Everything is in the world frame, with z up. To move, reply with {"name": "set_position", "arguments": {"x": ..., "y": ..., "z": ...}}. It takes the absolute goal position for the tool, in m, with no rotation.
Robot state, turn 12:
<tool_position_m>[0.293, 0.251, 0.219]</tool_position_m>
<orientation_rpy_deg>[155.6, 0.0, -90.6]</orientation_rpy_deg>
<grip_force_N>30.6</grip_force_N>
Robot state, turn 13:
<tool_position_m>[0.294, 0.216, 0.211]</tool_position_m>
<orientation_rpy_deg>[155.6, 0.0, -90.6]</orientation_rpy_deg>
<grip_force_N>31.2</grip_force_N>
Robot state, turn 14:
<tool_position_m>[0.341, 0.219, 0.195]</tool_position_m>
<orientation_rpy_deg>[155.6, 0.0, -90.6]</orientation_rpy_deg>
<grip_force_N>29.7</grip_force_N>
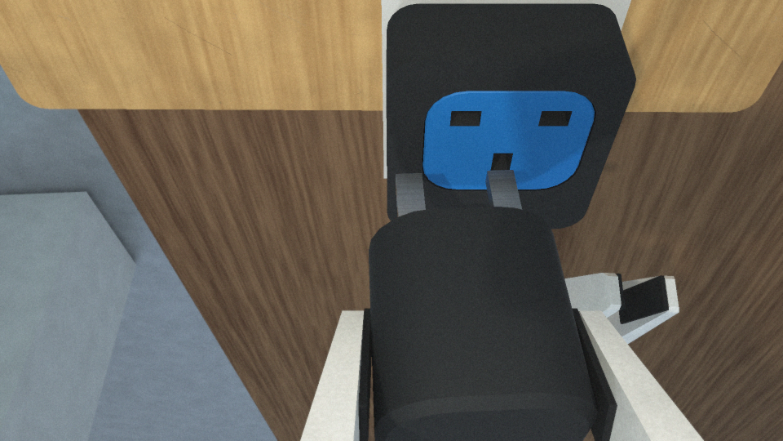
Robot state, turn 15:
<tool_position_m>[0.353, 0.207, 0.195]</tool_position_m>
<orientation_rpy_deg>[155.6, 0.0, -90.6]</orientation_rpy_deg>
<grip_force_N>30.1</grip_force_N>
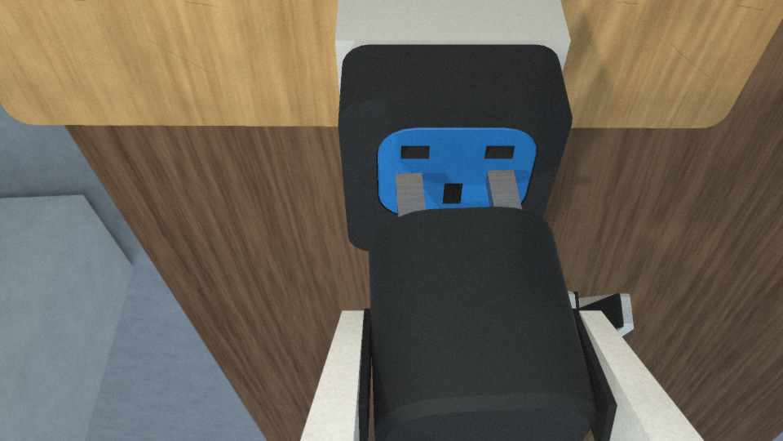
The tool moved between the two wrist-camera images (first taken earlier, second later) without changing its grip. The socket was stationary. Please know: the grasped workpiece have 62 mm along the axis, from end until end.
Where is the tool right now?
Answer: [0.353, 0.207, 0.195]
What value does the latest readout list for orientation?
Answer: [155.6, 0.0, -90.6]
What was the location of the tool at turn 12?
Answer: [0.293, 0.251, 0.219]
